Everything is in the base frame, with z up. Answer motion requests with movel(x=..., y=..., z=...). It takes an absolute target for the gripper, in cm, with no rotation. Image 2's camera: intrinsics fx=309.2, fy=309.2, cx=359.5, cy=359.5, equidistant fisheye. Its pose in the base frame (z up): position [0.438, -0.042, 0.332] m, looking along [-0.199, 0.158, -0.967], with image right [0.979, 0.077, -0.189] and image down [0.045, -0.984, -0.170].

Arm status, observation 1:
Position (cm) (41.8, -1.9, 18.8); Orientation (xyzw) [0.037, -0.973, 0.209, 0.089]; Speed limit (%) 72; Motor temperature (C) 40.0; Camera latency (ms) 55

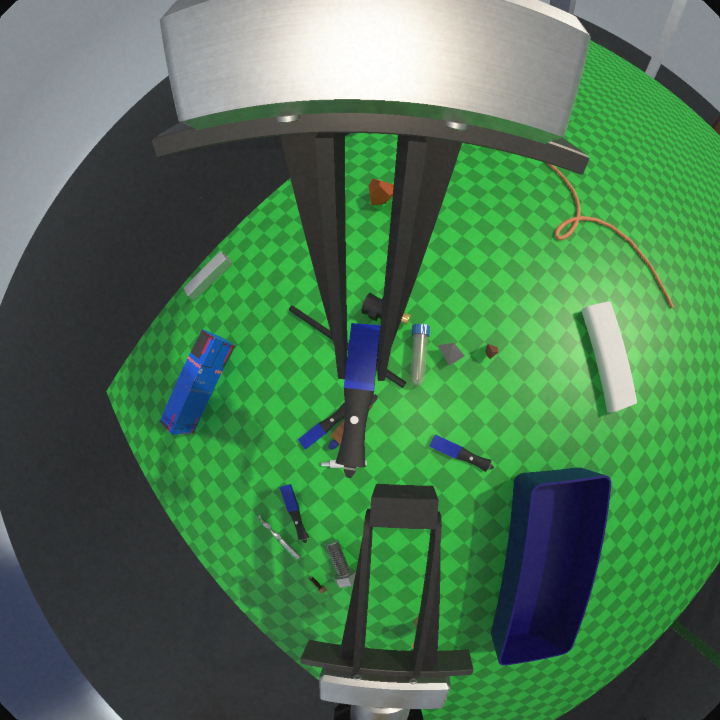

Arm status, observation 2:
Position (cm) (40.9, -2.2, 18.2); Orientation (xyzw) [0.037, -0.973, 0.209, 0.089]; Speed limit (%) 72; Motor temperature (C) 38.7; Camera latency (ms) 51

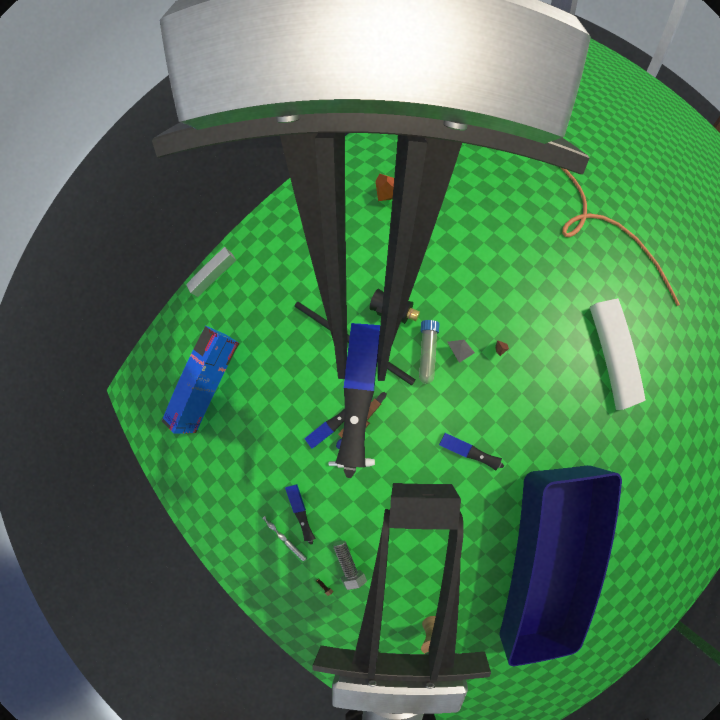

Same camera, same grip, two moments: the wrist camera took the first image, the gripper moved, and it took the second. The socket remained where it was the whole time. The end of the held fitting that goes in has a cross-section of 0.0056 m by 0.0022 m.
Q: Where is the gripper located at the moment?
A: (40.9, -2.2, 18.2)
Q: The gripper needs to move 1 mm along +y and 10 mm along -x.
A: movel(x=39.9, y=-2.1, z=18.2)
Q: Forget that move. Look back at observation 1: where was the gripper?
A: (41.8, -1.9, 18.8)
